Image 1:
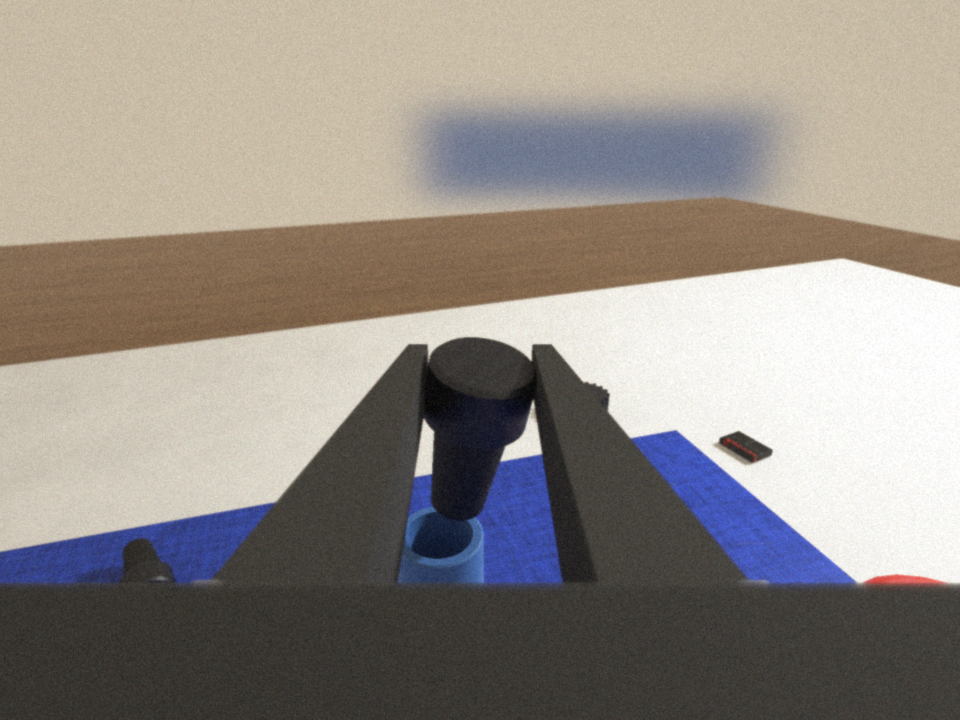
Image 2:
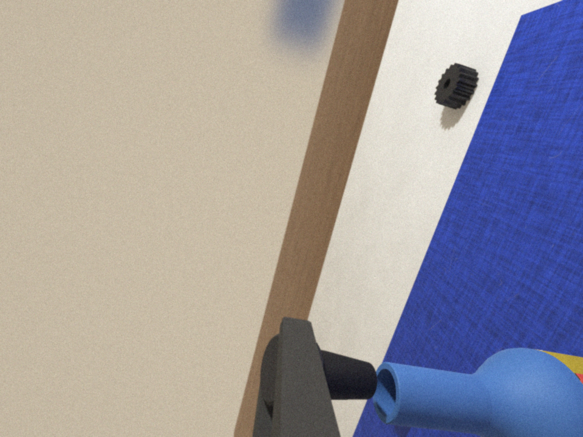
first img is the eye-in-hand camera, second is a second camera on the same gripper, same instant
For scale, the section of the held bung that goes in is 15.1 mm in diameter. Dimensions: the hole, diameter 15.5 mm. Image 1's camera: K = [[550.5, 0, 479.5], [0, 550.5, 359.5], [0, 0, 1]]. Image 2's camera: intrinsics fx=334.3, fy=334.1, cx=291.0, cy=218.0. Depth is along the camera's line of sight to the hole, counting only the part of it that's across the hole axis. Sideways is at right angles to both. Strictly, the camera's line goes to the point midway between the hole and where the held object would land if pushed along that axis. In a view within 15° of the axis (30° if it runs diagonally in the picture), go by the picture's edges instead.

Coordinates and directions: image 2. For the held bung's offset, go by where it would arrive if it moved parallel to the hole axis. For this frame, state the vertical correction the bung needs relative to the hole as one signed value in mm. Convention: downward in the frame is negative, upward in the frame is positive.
-2.9 mm
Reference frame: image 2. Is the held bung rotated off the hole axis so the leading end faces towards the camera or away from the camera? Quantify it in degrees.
11° away
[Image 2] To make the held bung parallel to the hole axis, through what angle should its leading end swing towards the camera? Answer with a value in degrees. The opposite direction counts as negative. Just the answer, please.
11
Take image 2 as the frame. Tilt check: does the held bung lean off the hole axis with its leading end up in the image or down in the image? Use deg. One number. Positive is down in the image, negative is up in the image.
0
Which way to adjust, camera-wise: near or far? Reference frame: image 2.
Far.
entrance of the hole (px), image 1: [439, 533]
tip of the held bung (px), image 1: [457, 500]
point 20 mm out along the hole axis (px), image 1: [436, 460]
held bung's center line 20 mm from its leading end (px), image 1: [471, 430]
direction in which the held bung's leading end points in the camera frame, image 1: [-0.16, 0.85, 0.51]
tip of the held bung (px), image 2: [366, 380]
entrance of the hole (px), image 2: [384, 391]
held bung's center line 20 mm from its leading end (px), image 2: [317, 373]
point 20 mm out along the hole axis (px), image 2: [333, 385]
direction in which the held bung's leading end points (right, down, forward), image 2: [0.89, 0.28, 0.35]
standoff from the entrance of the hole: 9.0 mm
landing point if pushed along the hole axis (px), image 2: [389, 383]
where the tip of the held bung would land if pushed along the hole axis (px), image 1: [458, 531]
